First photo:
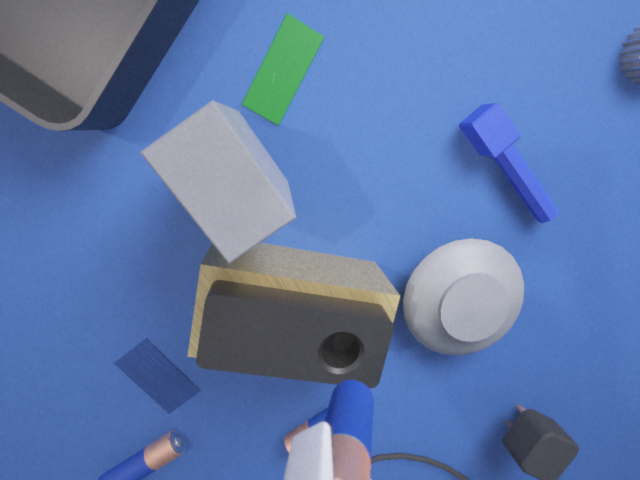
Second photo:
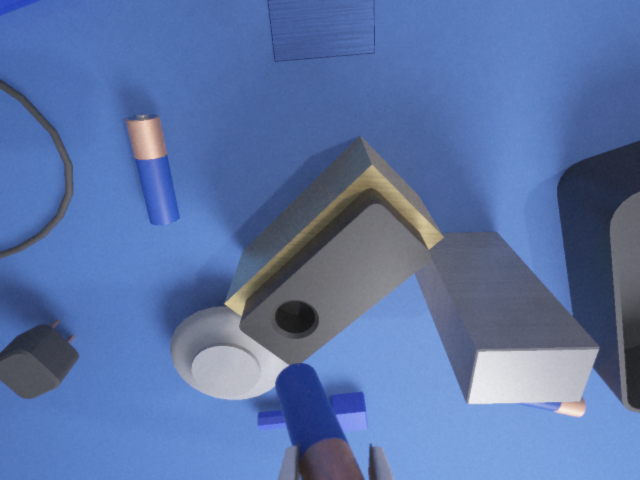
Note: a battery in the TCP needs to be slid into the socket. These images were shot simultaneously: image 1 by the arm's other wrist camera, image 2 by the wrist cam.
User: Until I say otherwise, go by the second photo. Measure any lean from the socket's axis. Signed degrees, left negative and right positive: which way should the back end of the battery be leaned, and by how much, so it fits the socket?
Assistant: -16°
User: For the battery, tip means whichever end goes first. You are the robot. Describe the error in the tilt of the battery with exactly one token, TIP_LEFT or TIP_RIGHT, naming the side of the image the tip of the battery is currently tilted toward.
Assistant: TIP_LEFT
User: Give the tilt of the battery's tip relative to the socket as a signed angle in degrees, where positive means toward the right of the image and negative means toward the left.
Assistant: -16°
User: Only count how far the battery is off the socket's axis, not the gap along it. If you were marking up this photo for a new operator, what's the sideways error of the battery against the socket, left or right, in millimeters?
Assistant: Right, 2.0 mm
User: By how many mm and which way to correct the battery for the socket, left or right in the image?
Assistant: 2.0 mm left
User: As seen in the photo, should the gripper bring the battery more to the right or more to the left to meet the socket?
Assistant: It should bring it more to the left.
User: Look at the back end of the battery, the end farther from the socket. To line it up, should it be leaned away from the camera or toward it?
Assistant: Away
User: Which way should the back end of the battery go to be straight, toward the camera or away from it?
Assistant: Away from the camera, by 9°.
